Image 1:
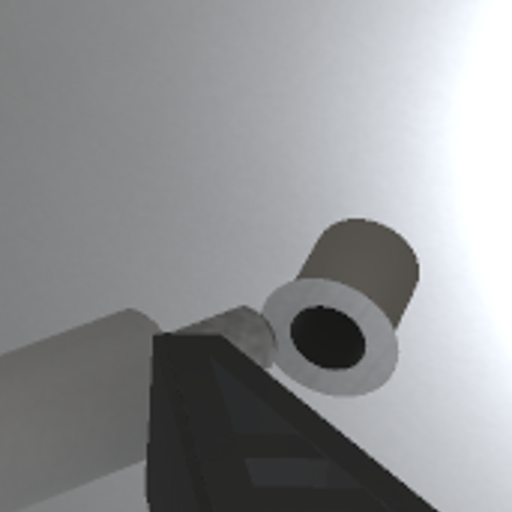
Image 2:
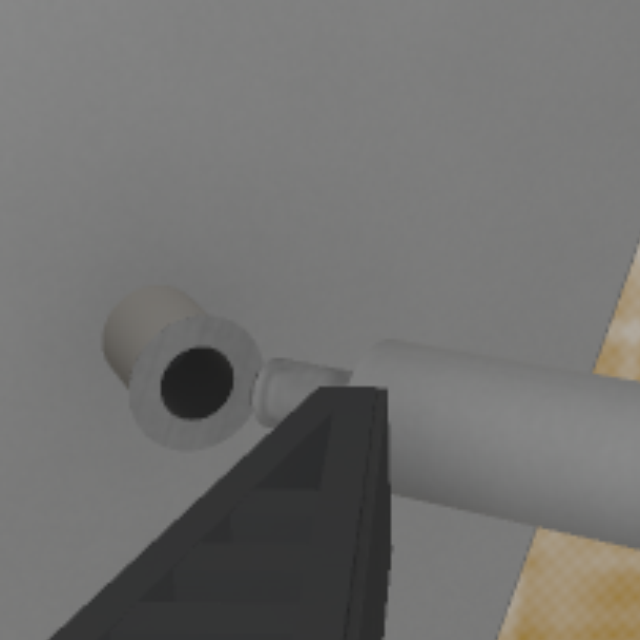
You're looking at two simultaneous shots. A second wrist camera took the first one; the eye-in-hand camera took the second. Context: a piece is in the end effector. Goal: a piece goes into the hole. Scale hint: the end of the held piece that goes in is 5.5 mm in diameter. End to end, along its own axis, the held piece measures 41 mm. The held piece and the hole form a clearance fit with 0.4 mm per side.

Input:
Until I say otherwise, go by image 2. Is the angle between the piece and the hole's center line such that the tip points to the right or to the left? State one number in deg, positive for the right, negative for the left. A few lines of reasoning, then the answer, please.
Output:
Tip at (264, 390)
30 mm back along its center line: (606, 458)
If it were straight, that would be at (425, 551)
The difference has a component of 221.2 px to the right
At about 13.21 px/mm, that's 221.2 / 13.21 = 16.7 mm
Its tail end leans asin(16.7 / 30) = 34° that way, so its tip points to the left
So: -34
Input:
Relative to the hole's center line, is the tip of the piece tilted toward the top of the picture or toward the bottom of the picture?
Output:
Down
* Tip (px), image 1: (261, 334)
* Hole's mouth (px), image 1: (327, 338)
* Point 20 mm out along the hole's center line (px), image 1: (251, 485)
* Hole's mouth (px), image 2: (197, 383)
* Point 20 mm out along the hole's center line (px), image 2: (287, 481)
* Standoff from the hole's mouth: 2.7 mm
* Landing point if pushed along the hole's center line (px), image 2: (252, 378)
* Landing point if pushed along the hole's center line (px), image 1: (271, 317)
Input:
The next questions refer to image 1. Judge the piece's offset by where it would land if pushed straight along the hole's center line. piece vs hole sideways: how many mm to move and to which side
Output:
4.7 mm, right
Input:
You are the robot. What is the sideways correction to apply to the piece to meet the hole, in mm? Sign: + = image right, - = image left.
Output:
+4.7 mm
